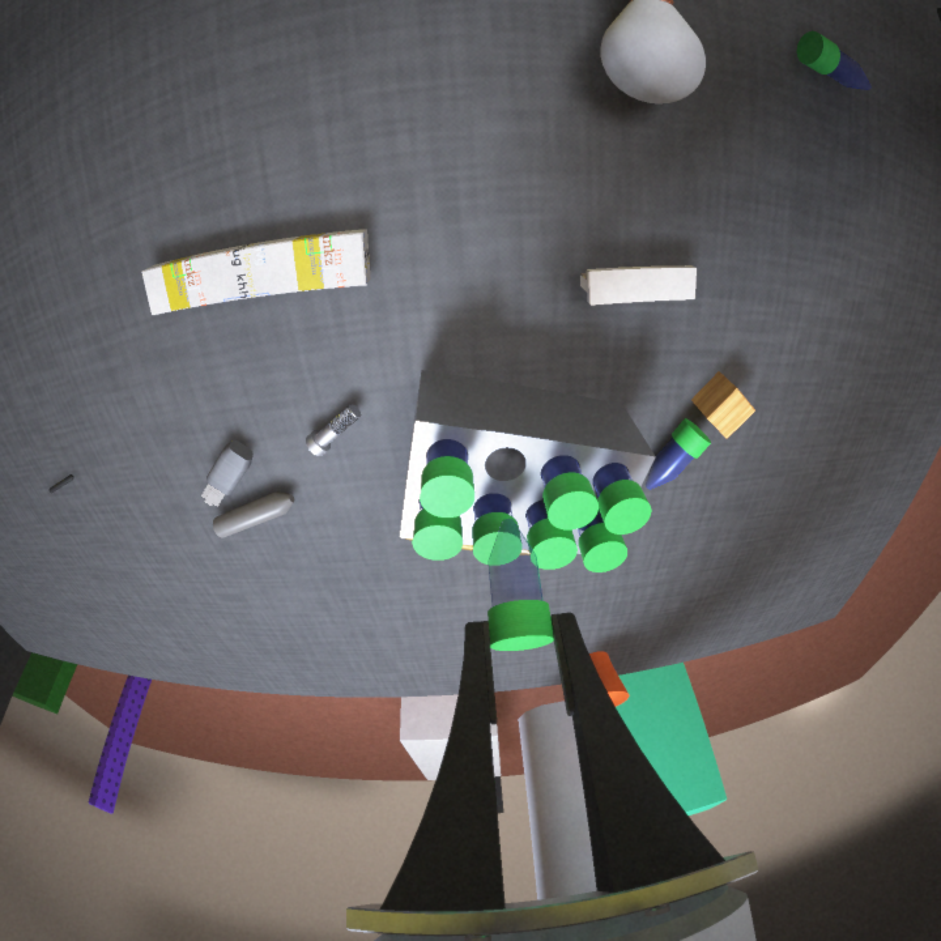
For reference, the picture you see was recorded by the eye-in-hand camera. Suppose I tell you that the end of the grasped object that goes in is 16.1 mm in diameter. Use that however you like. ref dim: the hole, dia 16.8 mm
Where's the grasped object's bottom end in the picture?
(507, 521)
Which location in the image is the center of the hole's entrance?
(505, 464)
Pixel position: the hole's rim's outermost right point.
(526, 461)
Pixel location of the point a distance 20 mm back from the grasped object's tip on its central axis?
(514, 575)
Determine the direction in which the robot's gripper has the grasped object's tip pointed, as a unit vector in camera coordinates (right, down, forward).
[-0.07, -0.81, 0.58]
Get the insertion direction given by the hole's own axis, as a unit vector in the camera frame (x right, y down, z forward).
[-0.05, -0.60, 0.80]
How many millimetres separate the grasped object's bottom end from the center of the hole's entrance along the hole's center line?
31.8 mm
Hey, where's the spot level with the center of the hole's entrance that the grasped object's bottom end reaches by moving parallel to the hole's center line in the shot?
(498, 465)
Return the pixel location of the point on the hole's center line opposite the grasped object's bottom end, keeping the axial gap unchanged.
(515, 520)
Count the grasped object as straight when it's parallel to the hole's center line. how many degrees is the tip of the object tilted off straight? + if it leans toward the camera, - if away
+17.3°
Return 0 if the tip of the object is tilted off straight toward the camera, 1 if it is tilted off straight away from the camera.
0
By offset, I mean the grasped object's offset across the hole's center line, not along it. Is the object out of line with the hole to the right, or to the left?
left
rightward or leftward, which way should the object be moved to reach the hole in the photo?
rightward
